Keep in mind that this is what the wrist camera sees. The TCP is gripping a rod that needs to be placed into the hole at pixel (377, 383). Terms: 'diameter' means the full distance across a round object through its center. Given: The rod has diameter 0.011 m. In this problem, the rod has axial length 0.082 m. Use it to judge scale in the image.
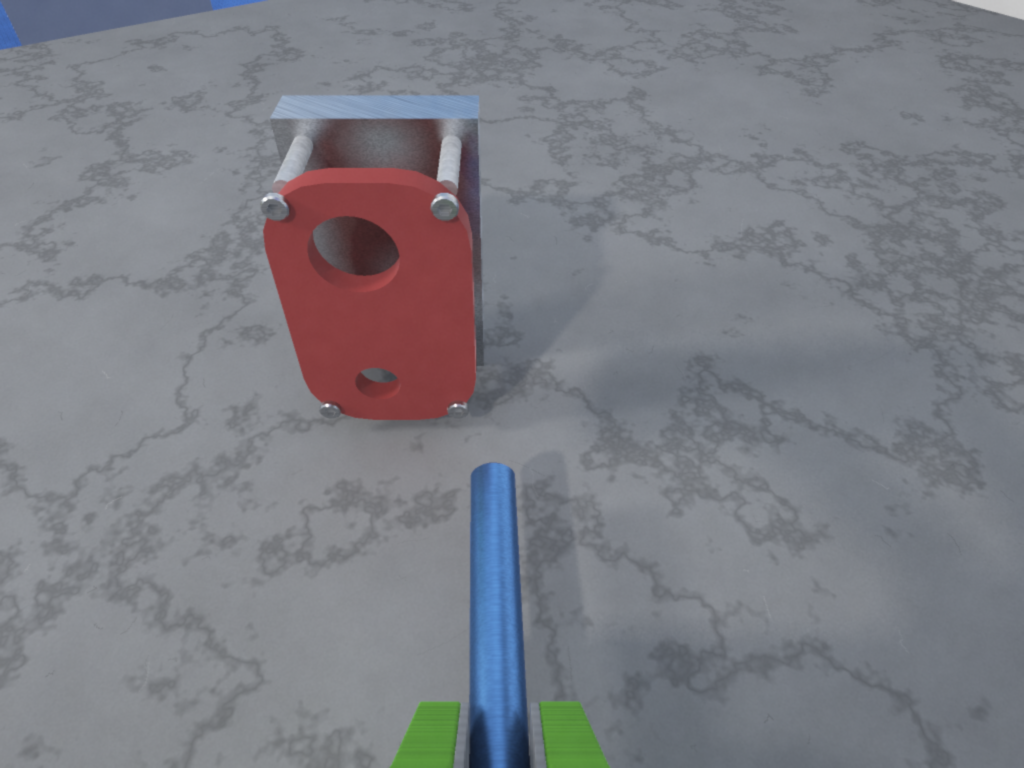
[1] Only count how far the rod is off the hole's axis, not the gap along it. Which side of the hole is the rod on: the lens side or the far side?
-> the lens side

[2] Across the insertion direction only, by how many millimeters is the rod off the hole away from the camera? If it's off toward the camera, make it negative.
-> -7 mm

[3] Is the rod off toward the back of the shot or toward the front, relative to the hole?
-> Toward the front

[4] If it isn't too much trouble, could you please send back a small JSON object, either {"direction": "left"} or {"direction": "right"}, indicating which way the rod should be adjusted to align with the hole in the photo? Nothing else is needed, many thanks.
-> {"direction": "left"}
